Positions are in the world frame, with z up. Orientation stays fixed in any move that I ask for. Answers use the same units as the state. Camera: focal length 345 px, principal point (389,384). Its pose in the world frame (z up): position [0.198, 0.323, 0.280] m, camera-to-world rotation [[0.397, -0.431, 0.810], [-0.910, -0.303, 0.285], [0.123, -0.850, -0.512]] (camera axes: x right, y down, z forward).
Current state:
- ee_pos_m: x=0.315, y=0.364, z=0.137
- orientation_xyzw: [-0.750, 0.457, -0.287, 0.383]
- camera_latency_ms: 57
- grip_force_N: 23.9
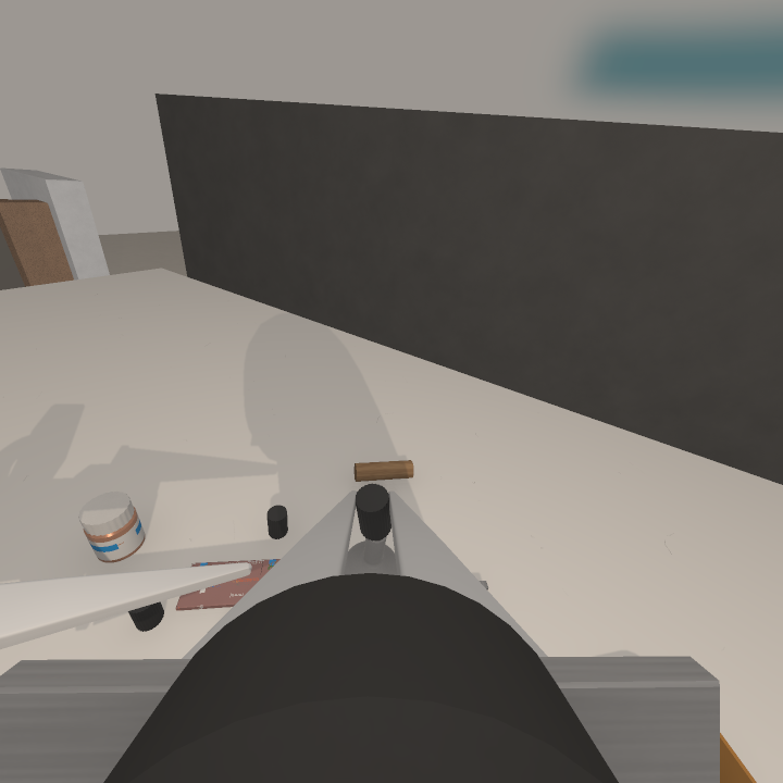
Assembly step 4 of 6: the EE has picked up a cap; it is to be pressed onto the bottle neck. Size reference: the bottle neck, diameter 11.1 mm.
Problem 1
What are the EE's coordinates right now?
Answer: x=0.315, y=0.364, z=0.137
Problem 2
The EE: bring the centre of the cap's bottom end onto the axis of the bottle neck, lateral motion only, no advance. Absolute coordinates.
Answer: x=0.316, y=0.363, z=0.137
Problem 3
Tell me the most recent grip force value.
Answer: 23.9 N
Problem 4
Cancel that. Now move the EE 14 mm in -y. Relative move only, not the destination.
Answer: x=0.000, y=-0.014, z=0.000
